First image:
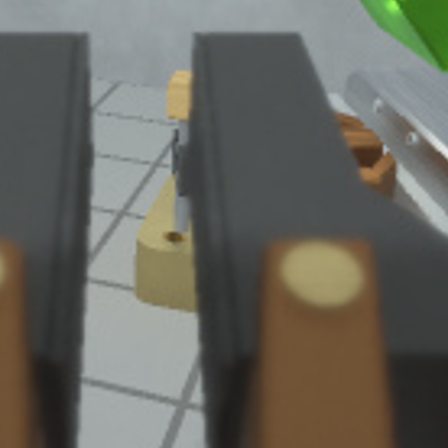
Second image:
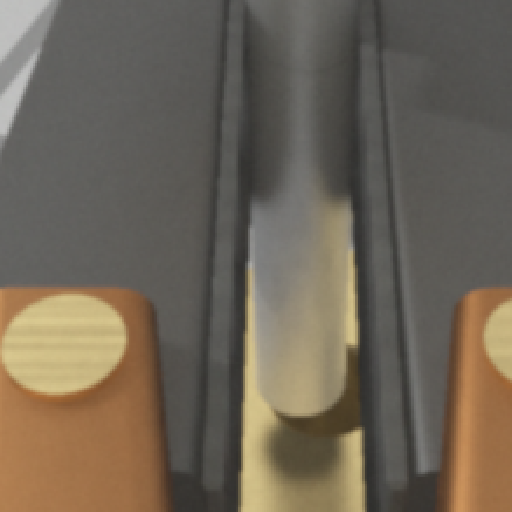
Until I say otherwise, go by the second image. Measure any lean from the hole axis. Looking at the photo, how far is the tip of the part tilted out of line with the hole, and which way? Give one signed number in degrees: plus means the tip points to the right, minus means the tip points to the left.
-2°

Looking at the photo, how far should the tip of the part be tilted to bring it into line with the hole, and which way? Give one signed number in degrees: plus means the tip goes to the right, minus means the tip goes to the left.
2°

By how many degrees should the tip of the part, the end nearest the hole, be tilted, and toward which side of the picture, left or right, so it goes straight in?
2° to the right

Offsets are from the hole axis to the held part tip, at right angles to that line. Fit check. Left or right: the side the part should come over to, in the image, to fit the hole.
Right

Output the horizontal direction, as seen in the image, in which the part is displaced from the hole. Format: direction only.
left

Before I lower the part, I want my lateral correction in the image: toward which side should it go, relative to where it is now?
The right.

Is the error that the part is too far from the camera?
No

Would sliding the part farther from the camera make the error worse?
No
